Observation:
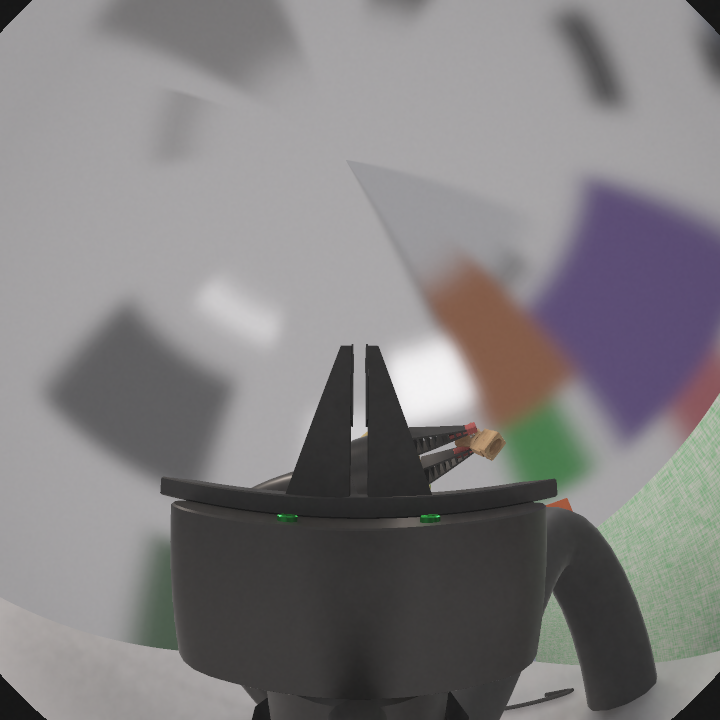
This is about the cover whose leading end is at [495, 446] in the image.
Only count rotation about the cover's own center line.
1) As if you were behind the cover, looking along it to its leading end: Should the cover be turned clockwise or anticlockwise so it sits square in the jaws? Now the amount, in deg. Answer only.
19 degrees anticlockwise
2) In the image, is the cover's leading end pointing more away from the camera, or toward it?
toward
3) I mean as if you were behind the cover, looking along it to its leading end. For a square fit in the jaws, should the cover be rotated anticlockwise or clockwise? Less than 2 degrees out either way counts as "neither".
anticlockwise
